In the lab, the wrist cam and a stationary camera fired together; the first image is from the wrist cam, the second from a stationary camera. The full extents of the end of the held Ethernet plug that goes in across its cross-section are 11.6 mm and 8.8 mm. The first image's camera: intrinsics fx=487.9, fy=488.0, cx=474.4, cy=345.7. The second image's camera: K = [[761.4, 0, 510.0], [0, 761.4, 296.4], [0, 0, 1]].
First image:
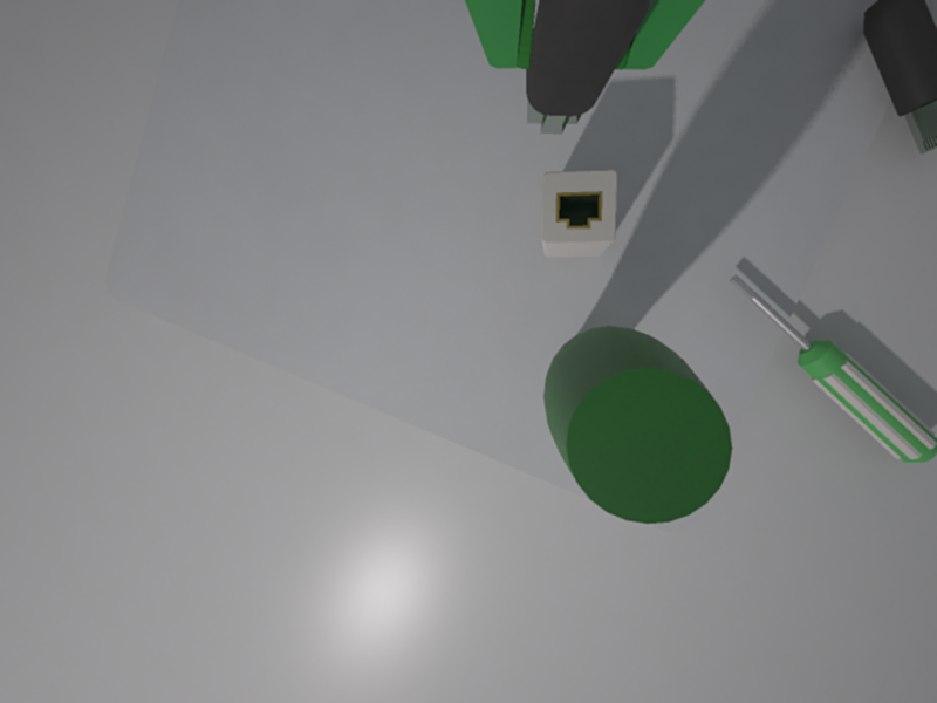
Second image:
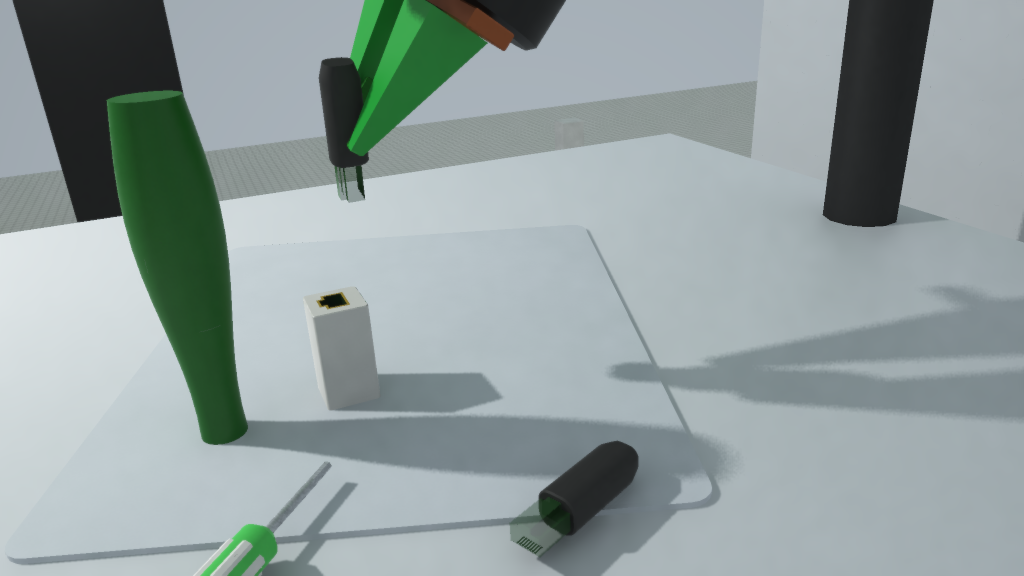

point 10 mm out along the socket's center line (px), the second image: (331, 277)
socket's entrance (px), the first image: (578, 206)
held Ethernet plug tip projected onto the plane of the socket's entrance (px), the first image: (552, 159)
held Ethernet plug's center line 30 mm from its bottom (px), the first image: (576, 41)
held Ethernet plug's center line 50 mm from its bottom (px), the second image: (338, 68)
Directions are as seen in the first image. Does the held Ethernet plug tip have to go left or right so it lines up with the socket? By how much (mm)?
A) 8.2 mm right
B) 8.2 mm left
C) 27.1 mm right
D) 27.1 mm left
A
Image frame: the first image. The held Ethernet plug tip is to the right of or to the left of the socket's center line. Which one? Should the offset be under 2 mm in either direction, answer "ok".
left
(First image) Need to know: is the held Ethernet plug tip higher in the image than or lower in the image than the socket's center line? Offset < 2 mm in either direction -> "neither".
higher
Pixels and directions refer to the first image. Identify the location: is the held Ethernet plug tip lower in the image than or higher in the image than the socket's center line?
higher
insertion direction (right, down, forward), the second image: [0.05, 0.91, 0.41]
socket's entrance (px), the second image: (334, 300)
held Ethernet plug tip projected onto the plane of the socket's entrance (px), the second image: (365, 286)
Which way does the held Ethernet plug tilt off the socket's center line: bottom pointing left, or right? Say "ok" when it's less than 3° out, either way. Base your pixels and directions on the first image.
left
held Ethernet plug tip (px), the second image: (353, 196)
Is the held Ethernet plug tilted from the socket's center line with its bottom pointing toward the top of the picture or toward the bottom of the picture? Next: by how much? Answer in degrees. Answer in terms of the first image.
up, 0.9°
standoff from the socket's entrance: 38.8 mm
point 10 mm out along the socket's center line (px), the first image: (580, 200)
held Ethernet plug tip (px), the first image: (552, 109)
